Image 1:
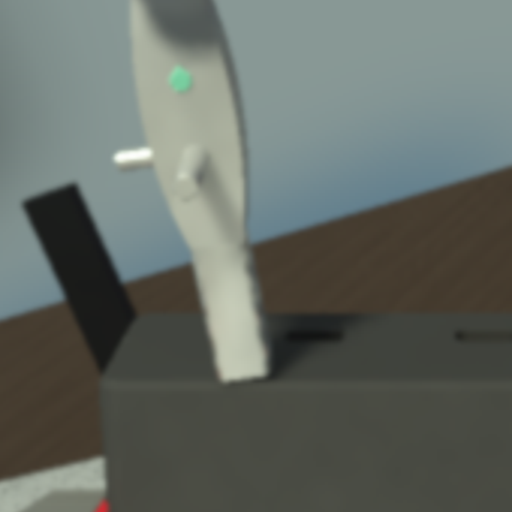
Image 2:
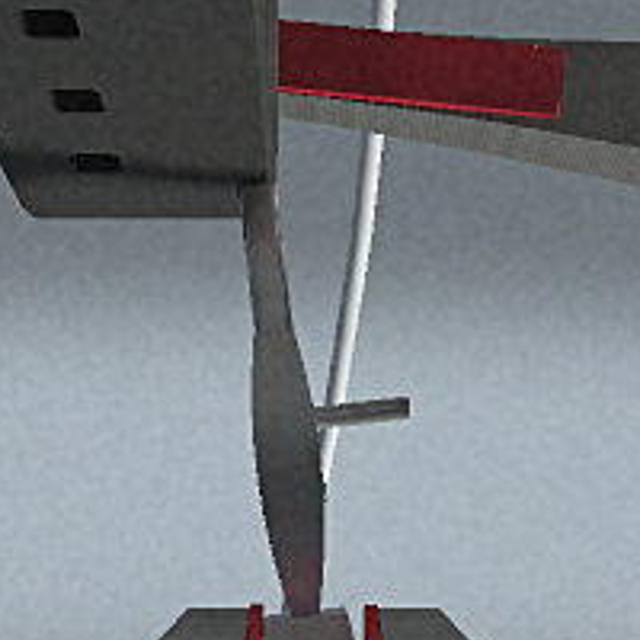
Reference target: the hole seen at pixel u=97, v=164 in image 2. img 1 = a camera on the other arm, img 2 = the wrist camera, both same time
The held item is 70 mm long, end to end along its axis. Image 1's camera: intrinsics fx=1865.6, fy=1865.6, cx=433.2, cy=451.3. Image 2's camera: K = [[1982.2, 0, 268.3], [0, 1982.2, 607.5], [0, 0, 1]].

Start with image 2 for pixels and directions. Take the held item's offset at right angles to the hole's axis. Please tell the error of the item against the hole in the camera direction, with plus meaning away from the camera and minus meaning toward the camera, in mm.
+4.0 mm

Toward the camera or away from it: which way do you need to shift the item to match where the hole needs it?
Toward

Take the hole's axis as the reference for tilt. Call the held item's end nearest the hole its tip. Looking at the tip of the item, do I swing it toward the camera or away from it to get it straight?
Away

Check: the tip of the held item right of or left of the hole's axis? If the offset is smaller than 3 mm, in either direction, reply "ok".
Right

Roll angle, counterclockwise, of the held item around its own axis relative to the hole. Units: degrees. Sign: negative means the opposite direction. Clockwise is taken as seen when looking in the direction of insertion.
0

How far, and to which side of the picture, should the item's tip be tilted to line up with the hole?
7° to the right

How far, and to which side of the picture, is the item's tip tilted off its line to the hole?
7° to the left
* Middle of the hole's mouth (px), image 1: [314, 335]
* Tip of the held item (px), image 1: [245, 370]
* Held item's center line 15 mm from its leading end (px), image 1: [210, 195]
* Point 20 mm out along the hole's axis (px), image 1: [309, 106]
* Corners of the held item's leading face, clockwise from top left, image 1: [220, 366], [274, 359], [271, 374], [216, 382]
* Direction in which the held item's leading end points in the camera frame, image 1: [0.14, 0.89, 0.43]
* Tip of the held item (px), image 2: [257, 188]
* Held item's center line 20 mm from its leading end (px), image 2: [285, 434]
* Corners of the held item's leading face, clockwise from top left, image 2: [237, 186], [276, 182], [277, 190], [239, 194]
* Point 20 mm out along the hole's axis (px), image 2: [94, 415]
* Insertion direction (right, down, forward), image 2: [0.01, -1.00, 0.07]
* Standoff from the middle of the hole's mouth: 0.6 mm
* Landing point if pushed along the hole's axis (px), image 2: [257, 181]
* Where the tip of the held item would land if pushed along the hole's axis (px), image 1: [246, 377]
